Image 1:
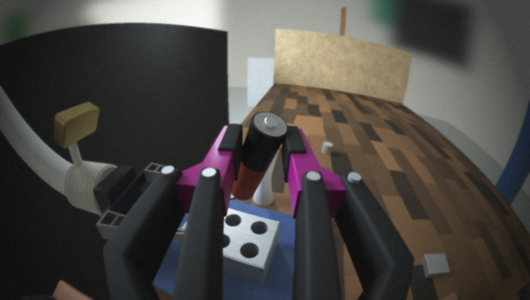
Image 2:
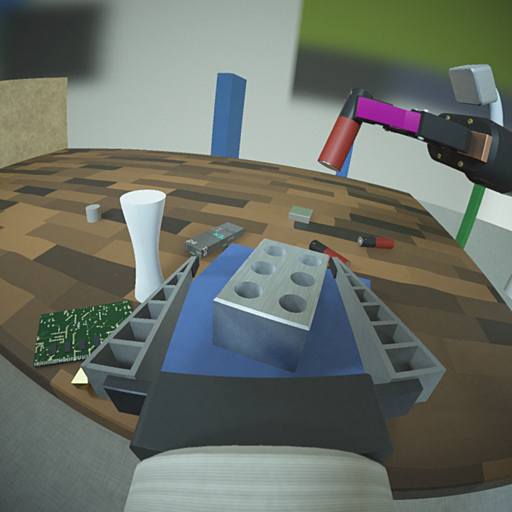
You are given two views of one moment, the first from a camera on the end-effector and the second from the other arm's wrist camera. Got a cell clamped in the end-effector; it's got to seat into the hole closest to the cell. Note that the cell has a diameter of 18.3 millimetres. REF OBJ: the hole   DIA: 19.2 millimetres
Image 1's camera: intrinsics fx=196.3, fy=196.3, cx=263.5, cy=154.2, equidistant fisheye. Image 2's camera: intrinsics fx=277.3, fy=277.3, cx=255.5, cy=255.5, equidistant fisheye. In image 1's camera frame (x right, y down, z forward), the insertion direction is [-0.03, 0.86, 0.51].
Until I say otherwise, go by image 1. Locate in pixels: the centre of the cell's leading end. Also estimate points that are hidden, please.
(242,189)
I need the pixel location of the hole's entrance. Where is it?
(249,250)
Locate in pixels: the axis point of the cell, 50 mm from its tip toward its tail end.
(261,144)
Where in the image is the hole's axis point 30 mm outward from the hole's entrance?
(248,233)
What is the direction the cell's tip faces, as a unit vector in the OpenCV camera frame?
[-0.29, 0.61, 0.74]
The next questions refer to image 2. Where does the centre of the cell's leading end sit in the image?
(328,166)
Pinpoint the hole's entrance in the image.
(310,260)
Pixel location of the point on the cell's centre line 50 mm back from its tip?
(355,109)
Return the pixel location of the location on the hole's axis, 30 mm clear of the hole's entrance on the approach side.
(317,227)
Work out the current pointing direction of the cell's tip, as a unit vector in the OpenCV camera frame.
[-0.42, 0.88, 0.22]
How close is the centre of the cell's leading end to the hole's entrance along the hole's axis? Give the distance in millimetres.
80.6 mm
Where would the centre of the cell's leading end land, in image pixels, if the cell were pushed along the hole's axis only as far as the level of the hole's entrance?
(308,262)
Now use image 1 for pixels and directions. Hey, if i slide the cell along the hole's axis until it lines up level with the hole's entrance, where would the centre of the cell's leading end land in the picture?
(245,248)
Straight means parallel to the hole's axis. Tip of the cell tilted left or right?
Left
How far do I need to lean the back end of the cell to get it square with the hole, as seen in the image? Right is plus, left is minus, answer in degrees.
-13°
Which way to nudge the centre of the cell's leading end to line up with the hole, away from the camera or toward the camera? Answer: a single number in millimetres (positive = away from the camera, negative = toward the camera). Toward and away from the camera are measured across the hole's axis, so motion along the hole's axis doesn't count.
-2.5
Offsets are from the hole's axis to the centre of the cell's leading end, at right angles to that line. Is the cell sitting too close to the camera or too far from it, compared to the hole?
Too far
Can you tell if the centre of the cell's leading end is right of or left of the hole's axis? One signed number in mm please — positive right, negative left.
-3.9
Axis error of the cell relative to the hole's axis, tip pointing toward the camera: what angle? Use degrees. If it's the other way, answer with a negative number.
-20
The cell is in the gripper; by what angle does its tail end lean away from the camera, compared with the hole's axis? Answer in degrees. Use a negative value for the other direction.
-20
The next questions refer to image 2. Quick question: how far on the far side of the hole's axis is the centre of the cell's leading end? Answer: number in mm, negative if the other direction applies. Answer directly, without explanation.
-4.5
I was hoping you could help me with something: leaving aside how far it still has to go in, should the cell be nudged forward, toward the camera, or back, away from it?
back
